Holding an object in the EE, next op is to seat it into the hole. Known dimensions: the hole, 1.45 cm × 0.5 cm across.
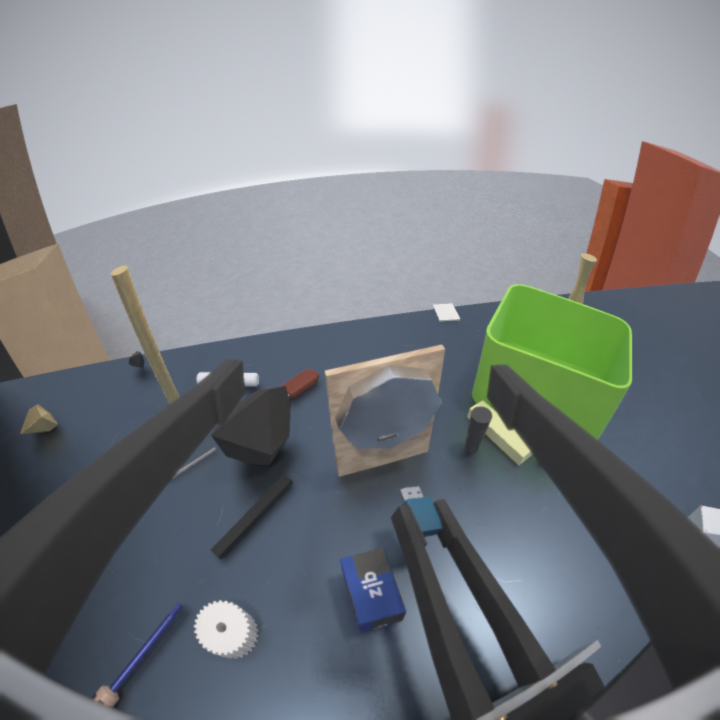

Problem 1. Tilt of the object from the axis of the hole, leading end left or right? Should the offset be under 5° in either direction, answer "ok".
ok

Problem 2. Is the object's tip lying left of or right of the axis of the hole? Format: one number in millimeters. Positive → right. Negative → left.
-0.1

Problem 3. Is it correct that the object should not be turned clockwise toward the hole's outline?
Yes

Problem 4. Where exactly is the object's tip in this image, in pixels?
(410, 488)

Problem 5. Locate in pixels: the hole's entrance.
(387, 437)

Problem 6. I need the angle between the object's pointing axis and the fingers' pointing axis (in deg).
2.8°

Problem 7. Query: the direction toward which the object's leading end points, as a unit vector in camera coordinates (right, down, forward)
[-0.26, -0.64, 0.72]

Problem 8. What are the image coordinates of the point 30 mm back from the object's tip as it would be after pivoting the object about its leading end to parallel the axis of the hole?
(429, 531)

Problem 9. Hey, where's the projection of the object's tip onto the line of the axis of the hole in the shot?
(410, 489)

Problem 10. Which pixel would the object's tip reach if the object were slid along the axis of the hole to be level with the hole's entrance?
(386, 436)
